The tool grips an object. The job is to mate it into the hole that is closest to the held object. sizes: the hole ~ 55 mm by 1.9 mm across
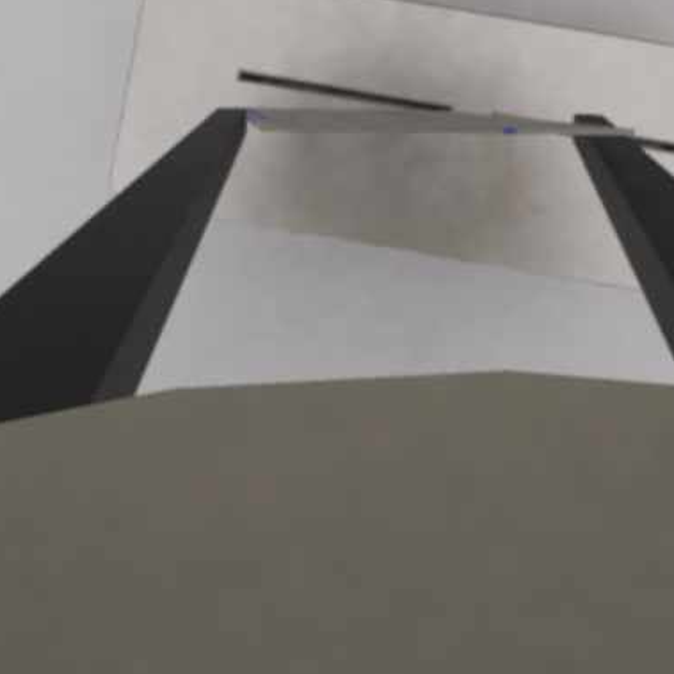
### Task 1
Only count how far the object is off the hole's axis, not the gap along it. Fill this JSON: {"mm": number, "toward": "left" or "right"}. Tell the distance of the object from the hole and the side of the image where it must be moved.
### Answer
{"mm": 1.2, "toward": "left"}
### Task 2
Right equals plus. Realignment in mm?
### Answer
-1.2 mm
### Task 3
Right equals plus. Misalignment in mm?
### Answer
1.2 mm
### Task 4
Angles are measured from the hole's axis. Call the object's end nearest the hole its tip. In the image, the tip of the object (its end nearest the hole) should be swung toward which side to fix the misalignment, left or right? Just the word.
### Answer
right
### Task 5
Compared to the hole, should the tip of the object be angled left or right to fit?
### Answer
Right.
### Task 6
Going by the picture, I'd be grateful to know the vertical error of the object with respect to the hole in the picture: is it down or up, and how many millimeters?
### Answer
Down, 4.8 mm
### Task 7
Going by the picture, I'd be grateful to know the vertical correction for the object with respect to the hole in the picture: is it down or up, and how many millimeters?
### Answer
Up, 4.8 mm
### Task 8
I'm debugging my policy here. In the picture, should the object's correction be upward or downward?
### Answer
Upward
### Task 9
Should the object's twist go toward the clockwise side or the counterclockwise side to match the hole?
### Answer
clockwise
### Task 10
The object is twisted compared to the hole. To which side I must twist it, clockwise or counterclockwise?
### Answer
Clockwise
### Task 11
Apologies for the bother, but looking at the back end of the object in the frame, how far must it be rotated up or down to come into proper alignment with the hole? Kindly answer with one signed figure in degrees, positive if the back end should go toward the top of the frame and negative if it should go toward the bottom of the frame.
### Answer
+3°
